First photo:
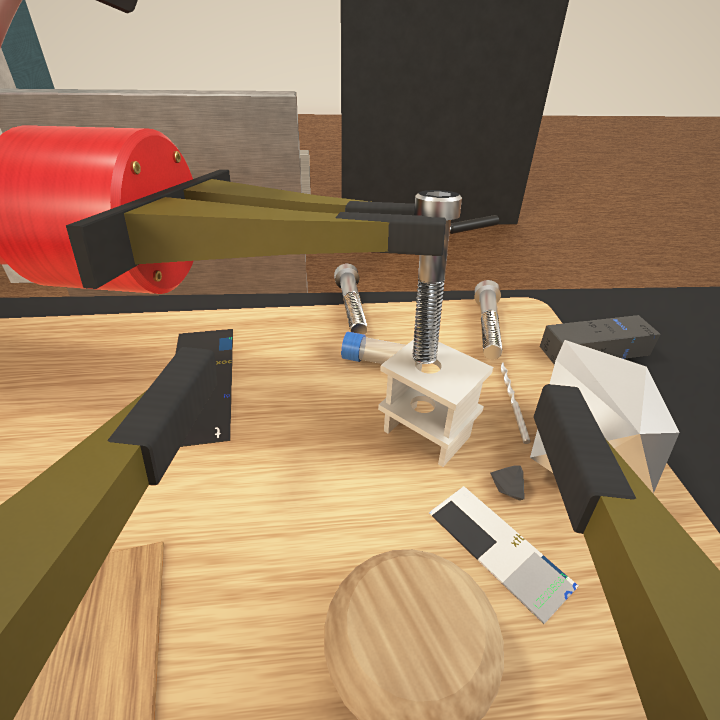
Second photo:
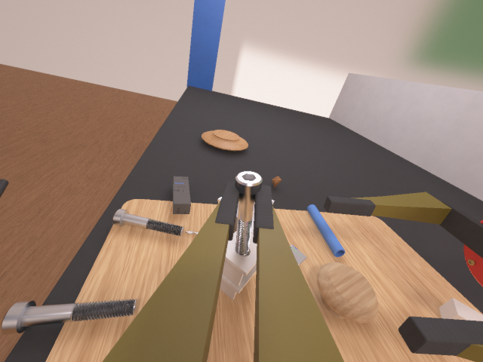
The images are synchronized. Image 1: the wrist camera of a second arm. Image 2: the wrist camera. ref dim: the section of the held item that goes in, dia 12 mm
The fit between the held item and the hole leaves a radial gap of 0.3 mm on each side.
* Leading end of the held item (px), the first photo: (424, 358)
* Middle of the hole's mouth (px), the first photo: (428, 364)
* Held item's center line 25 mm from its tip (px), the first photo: (428, 310)
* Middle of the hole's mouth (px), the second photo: (243, 250)
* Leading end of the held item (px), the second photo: (241, 250)
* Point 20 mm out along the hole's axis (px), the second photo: (249, 234)
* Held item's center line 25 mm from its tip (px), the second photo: (243, 230)
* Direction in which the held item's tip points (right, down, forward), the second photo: [-0.07, 0.85, 0.53]
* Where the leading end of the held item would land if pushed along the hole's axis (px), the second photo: (241, 251)
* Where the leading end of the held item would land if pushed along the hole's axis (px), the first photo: (423, 361)
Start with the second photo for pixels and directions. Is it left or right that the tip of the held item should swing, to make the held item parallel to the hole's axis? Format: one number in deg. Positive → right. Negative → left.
-9
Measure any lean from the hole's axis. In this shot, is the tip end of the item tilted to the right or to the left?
It's tilted to the right.
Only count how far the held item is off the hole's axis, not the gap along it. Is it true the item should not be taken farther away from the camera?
No
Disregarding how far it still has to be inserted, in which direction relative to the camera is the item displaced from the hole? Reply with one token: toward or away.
toward
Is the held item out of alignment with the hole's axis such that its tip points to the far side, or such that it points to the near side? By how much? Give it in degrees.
4° to the far side
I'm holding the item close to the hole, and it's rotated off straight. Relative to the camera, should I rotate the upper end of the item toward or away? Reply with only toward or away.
away
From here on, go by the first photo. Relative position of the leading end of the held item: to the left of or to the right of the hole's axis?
Left
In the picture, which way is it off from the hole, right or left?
left
